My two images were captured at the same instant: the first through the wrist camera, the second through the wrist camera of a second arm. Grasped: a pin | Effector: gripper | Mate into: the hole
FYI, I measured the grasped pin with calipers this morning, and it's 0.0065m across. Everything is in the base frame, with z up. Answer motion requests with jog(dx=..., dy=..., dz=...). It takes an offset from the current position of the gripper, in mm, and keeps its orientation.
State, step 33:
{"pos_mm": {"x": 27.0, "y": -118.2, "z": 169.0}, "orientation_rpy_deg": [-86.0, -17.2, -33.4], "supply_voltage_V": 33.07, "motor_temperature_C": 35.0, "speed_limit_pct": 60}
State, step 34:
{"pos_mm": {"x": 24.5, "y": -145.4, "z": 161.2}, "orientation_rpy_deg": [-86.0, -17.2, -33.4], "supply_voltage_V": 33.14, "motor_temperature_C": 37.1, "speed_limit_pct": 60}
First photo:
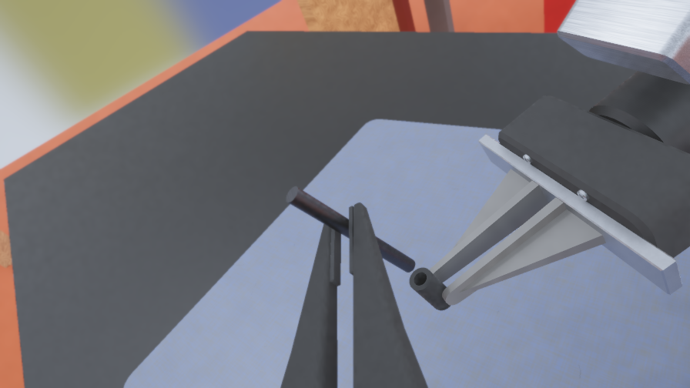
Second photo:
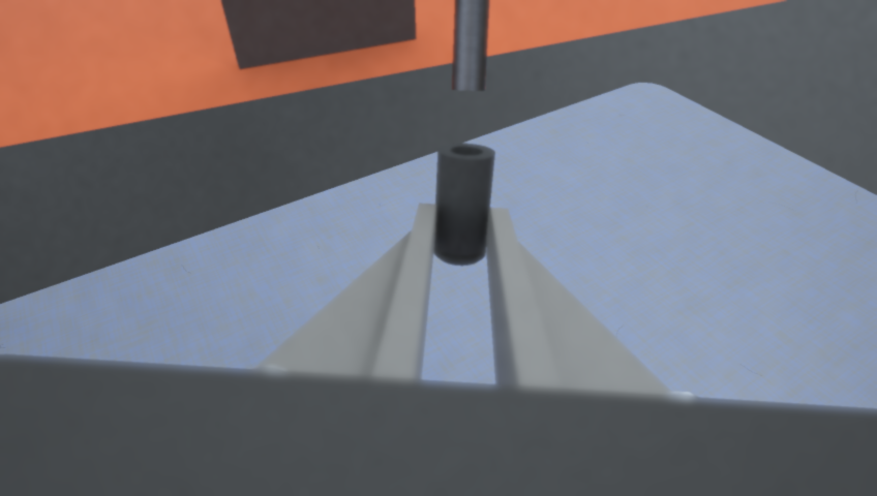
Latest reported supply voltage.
33.14 V
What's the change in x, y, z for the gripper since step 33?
{"x": -2.5, "y": -27.2, "z": -7.8}
